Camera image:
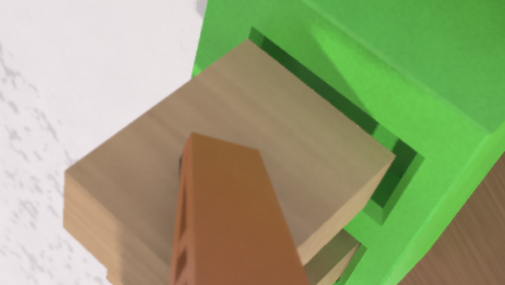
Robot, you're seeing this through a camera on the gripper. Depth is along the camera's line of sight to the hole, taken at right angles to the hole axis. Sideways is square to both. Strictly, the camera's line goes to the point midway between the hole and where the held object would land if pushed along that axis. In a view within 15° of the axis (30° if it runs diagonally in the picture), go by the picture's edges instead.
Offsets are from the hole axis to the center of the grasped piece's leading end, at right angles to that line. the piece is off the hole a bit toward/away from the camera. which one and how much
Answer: away, 0.7 mm

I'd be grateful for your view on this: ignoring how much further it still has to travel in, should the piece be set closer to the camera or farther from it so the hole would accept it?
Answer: closer

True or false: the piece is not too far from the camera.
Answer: False

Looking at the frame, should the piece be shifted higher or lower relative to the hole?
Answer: Lower

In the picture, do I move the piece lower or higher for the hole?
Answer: Move it lower in the picture.

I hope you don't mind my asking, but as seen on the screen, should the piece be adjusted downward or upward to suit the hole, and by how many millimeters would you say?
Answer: Downward, 2.0 mm
